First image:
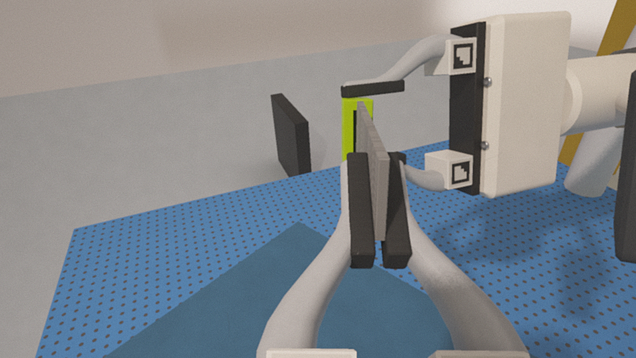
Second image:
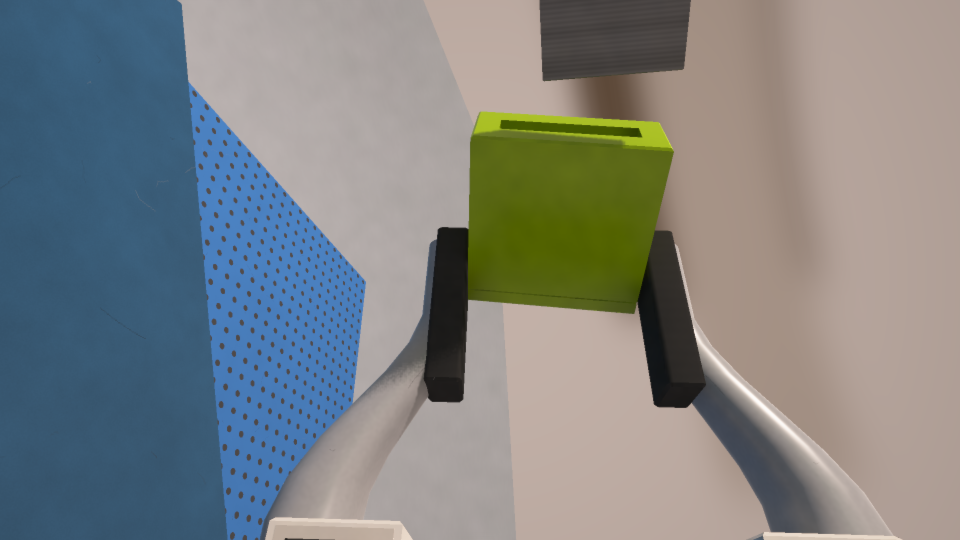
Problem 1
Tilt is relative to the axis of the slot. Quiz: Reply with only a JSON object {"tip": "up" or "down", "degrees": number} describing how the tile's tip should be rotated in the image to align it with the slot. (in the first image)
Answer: {"tip": "down", "degrees": 8}
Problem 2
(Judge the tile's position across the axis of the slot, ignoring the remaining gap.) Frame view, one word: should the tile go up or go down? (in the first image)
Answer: down
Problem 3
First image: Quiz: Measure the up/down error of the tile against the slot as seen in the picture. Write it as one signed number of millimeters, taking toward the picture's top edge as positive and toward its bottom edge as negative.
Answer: +5.3 mm
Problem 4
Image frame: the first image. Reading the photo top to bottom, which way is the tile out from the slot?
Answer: Toward the top
